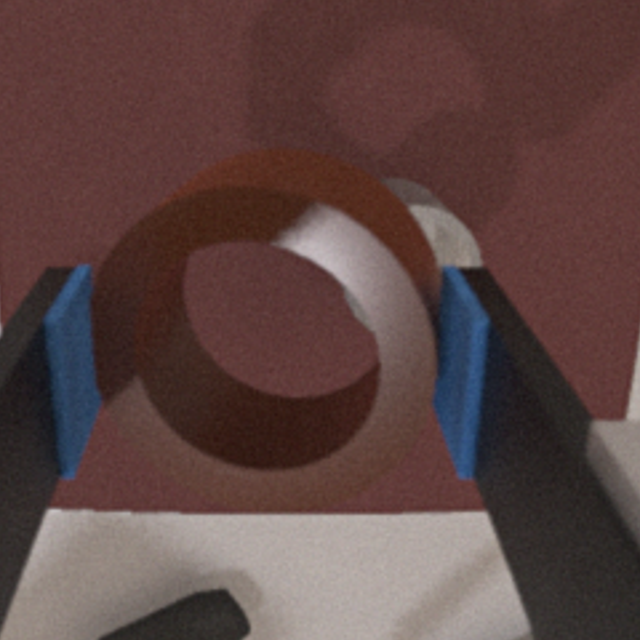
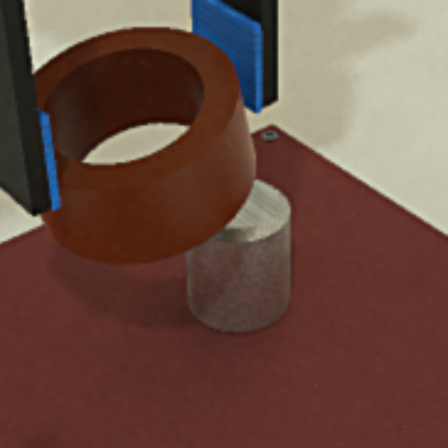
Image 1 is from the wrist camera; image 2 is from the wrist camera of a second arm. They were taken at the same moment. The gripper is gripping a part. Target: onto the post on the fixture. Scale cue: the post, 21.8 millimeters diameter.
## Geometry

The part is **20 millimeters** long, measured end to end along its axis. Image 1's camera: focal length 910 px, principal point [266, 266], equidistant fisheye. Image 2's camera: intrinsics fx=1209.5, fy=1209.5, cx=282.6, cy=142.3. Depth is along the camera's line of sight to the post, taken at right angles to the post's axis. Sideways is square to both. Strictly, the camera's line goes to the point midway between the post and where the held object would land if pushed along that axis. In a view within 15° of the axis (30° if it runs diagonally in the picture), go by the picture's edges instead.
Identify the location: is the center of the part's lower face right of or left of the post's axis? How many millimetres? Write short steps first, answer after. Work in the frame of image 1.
Leading end at [288, 300], post at [415, 279]
Gap along the axis ≈ 14.0 mm
Pushed straight on, it lands at [283, 271]
Its miss has a component of 119.5 px left
Scale that way ≈ 6.67 px/mm
Offset = 119.5 / 6.67 = 17.9 mm
Answer: 17.9 mm left
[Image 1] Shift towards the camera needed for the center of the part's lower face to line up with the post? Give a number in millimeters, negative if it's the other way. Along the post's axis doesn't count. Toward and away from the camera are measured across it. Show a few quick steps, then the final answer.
Image 1: leading end at [288, 300], post at [415, 279]
Image 2: leading end at [147, 178], post at [236, 201]
Let g be the gap along the axis, d the offset away from image 1's camera, and s the offset to the right in image 1
s ≈ -17.9 mm
In image 1 it looks -6.8 mm out along the axis: 0.34 g + 0.92 d + 0.18 s = -6.8
In image 2 it looks 4.9 mm out along the axis: 0.81 g - 0.28 d + 0.51 s = 4.9
Solving: g = 14.2 mm, d = -9.1 mm
Answer: -9.1
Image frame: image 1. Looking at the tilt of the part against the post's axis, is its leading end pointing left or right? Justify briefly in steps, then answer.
Leading end at [288, 300]
10 mm back along its center line: [272, 329]
If it were straight, that would be at [292, 325]
The difference has a component of 20.6 px left
At about 8.03 px/mm, that's 20.6 / 8.03 = 2.6 mm
Its back end leans asin(2.6 / 10) = 15° that way, so its leading end points right
Answer: right
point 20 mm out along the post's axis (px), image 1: [443, 322]
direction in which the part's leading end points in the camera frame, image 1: [0.22, -0.33, 0.92]
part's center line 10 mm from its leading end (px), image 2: [135, 141]
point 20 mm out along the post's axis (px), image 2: [234, 117]
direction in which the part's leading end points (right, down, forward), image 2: [0.14, 0.70, 0.70]
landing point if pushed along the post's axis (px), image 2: [151, 238]
